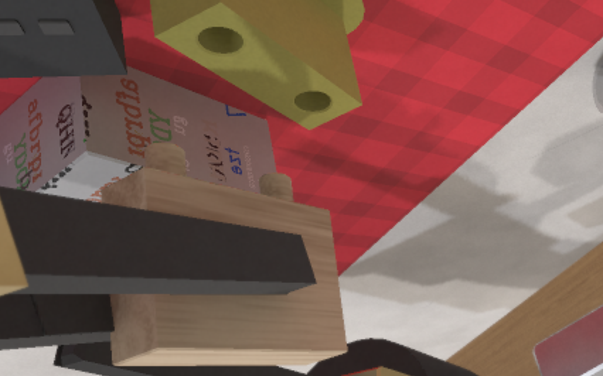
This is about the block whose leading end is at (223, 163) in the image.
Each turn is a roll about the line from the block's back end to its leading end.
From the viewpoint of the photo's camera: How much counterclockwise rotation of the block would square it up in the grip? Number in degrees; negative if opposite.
-21
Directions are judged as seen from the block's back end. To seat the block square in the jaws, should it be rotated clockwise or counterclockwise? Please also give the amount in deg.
clockwise, 21°
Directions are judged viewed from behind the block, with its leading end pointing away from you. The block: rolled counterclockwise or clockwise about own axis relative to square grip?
counterclockwise
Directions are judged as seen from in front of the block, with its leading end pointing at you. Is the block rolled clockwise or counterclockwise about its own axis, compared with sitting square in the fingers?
clockwise
